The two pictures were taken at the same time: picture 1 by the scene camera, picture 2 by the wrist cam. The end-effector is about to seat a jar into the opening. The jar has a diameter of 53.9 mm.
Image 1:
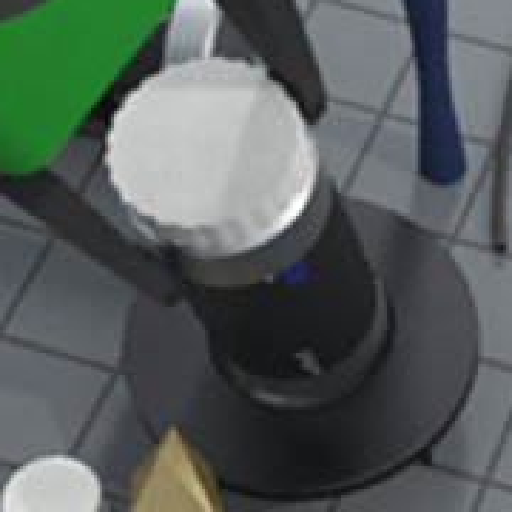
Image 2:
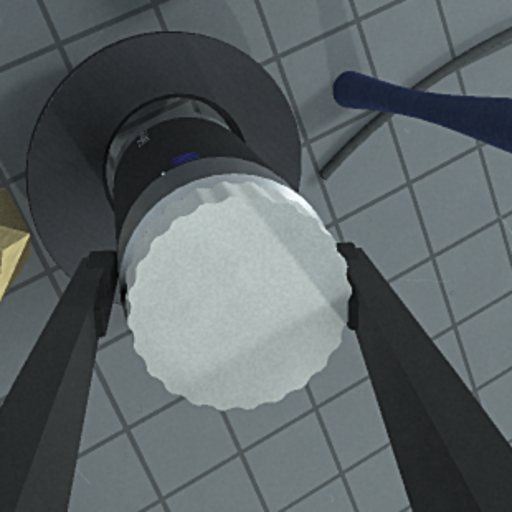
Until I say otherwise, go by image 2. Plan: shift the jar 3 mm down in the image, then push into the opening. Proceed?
Not yet. That move goes the wrong way. Tilt the jar's back end 9° right, pivoting on its leading end. Shift the jar 3 mm up in the image. Then push it straight in.
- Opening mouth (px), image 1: (301, 327)
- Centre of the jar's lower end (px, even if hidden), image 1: (304, 321)
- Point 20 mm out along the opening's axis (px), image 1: (292, 293)
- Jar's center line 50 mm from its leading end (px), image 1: (263, 248)
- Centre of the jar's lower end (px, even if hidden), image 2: (181, 179)
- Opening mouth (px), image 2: (177, 168)
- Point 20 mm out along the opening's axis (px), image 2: (192, 181)
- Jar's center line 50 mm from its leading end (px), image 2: (200, 219)
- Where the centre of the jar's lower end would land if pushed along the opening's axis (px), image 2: (177, 175)
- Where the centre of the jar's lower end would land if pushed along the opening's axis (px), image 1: (306, 332)
